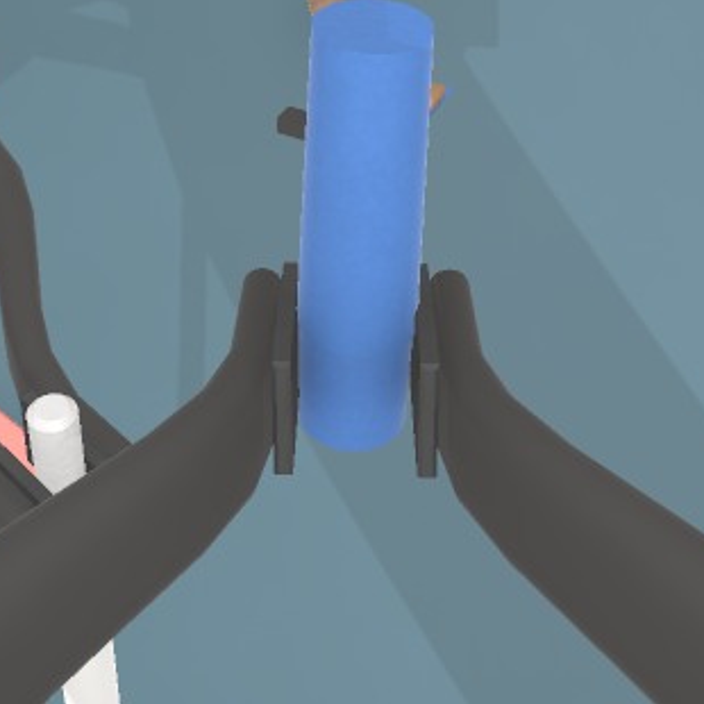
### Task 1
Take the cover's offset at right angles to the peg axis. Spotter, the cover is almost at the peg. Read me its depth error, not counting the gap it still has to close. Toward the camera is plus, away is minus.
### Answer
+3.4 mm

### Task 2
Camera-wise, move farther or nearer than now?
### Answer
Farther

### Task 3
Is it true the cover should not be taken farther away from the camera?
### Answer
No

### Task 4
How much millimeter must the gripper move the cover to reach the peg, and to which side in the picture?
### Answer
33.1 mm to the left

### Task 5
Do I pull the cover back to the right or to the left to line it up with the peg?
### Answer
left

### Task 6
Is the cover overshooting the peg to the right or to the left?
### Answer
right

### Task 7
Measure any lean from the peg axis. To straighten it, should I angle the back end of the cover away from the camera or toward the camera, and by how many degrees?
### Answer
Toward the camera, 2 degrees

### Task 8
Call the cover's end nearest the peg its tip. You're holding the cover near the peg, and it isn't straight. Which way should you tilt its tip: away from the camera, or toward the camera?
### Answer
away
